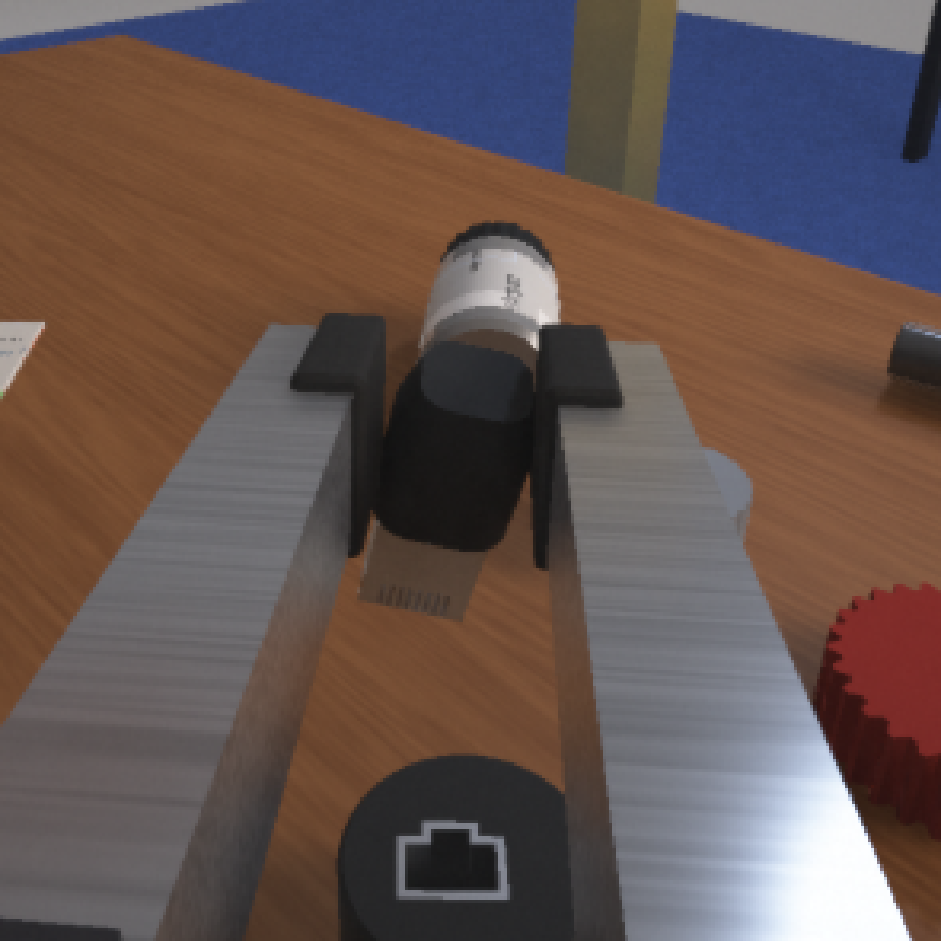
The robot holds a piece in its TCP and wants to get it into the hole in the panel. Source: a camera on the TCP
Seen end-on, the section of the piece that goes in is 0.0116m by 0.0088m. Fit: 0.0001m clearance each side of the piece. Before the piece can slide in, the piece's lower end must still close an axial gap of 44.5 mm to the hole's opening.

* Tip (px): (412, 587)
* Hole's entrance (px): (451, 866)
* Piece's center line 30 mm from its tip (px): (472, 396)
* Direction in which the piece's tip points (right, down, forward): [-0.18, 0.74, 0.64]
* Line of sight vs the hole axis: 37 deg
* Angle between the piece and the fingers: 69 deg
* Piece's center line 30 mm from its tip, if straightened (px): (414, 350)
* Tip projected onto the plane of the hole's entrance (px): (410, 855)

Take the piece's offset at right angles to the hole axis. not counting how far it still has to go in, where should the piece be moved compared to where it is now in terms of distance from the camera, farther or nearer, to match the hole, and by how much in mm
nearer, 1.5 mm

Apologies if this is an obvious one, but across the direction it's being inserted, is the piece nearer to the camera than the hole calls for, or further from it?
further

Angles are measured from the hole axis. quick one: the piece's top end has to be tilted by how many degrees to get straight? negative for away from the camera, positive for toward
-13°

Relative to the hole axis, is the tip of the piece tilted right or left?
Left

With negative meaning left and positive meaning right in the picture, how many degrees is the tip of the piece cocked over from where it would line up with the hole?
-11°

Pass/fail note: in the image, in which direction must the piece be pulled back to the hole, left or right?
Right

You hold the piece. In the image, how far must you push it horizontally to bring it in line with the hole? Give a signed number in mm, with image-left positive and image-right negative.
-5.4 mm
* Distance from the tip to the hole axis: 5.6 mm
